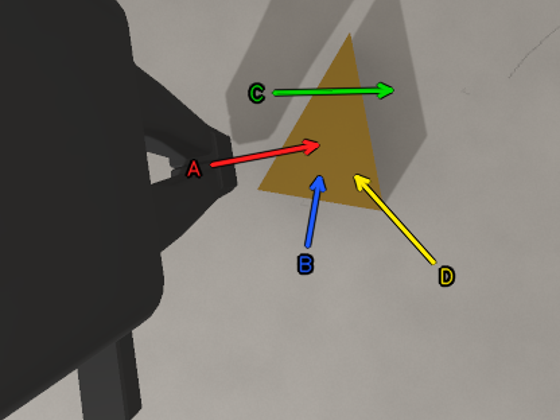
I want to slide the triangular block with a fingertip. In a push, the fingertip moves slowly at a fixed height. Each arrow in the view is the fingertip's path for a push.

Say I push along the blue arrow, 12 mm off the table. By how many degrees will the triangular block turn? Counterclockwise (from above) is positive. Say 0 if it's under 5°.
0
